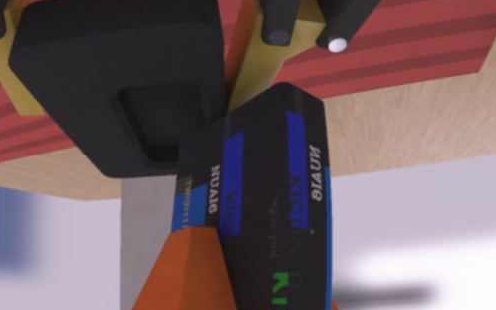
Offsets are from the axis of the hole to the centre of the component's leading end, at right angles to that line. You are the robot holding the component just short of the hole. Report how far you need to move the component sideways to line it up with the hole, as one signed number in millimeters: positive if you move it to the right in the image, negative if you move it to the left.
-22 mm
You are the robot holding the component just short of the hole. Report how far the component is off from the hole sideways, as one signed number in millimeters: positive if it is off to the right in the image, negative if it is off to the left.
+22 mm
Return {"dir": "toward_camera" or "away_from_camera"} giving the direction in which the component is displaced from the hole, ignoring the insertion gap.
{"dir": "toward_camera"}
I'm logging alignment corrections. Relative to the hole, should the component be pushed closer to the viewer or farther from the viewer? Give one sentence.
It should be pushed farther from the viewer.
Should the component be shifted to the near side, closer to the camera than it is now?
No
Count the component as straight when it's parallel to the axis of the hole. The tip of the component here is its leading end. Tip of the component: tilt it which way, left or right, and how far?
7° to the left
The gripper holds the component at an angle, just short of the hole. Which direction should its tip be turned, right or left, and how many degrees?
Left, 7 degrees
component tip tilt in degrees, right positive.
7
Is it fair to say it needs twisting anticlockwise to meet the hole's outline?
Yes
